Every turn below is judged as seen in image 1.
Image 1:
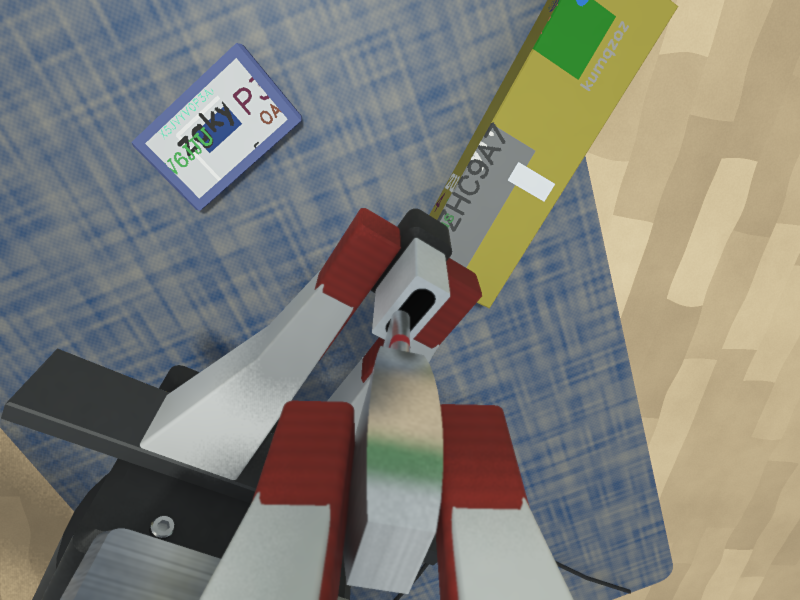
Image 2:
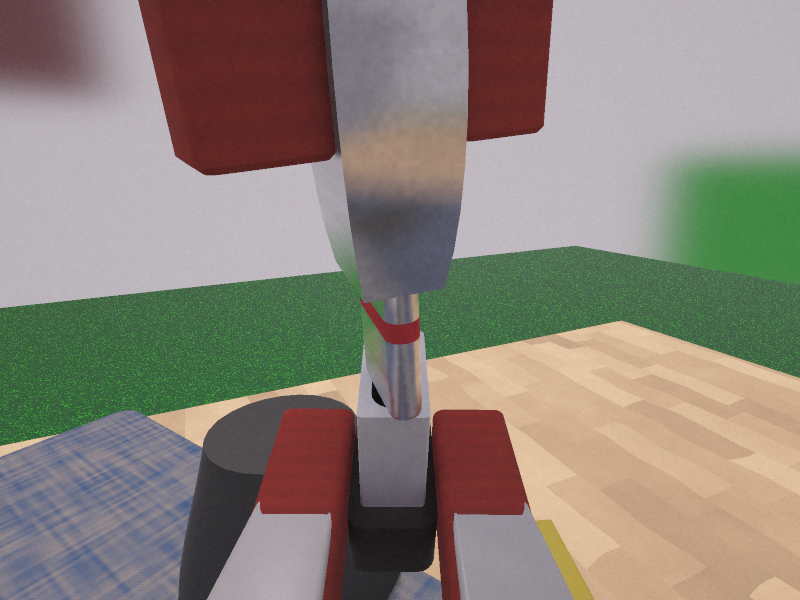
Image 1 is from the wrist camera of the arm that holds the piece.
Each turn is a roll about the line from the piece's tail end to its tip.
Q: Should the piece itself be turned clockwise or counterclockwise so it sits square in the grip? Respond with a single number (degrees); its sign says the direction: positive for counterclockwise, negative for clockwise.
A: 13
